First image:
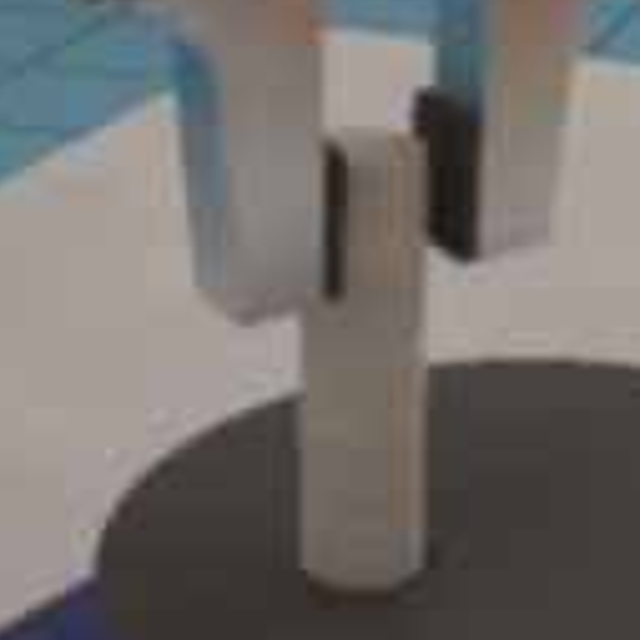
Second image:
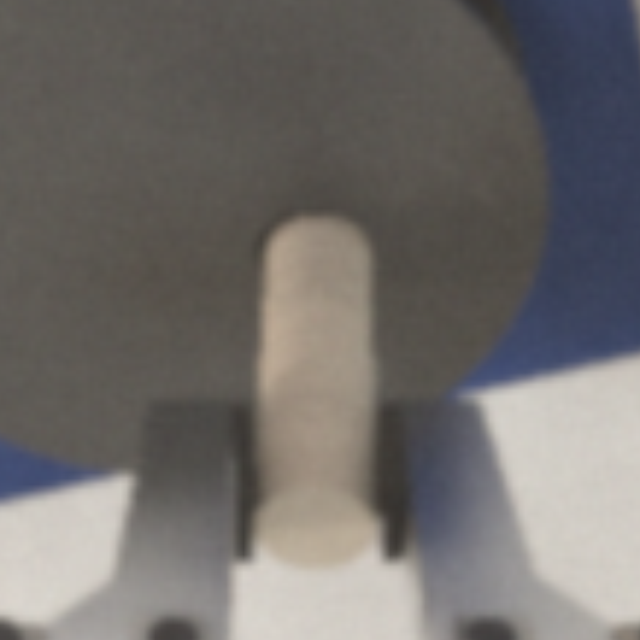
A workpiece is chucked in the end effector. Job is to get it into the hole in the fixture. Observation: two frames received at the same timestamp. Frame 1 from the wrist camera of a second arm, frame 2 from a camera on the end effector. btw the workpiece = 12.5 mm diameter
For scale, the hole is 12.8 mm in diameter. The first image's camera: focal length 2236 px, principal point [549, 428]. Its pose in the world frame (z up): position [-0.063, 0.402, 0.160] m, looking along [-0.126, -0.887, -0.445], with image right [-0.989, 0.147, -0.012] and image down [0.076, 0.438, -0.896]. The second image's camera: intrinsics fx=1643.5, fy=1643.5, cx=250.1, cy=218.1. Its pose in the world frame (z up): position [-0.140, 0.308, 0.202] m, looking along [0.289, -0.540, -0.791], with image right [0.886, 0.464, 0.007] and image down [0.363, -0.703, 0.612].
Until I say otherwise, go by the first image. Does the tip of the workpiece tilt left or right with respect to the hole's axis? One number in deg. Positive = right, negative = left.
-2.5
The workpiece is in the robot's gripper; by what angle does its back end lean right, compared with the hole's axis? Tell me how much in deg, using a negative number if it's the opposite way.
2.5
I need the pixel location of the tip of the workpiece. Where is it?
[363, 558]
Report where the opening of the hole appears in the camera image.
[375, 559]
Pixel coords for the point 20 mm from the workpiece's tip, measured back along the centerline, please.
[362, 382]
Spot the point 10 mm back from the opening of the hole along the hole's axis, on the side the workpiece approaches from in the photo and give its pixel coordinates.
[371, 474]
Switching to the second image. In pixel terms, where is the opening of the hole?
[307, 252]
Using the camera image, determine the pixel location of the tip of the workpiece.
[318, 256]
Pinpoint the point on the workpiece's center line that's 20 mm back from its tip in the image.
[316, 366]
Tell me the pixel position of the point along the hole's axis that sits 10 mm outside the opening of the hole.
[310, 305]
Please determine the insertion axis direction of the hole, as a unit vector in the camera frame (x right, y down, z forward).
[-0.01, -0.61, 0.79]
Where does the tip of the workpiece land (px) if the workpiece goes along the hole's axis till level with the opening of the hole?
[318, 253]
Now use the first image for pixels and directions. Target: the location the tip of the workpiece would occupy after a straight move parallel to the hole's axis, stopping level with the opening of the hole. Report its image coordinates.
[363, 562]
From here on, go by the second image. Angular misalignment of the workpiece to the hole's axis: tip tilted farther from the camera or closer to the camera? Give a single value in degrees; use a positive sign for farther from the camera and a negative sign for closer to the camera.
0.3
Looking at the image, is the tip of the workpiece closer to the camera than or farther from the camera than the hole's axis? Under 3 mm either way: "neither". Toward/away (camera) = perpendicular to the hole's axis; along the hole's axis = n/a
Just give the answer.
neither
